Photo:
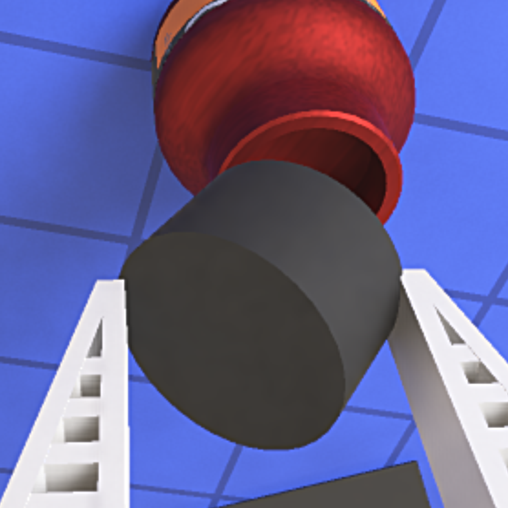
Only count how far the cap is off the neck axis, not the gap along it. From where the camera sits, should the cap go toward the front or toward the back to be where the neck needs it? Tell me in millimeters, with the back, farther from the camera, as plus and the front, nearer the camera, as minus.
-2.2 mm
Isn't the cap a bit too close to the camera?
No
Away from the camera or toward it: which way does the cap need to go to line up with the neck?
toward
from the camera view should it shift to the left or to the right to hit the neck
to the right
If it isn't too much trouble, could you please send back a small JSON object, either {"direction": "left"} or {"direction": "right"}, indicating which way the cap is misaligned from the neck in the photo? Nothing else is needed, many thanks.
{"direction": "left"}
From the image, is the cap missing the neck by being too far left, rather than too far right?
Yes
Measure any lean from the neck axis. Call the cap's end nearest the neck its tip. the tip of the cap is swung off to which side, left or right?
right
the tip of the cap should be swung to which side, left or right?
left
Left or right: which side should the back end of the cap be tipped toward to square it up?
Right
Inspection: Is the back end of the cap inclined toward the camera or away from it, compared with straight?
The back end is inclined 15° toward the camera.
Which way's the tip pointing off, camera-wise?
Away from the camera.
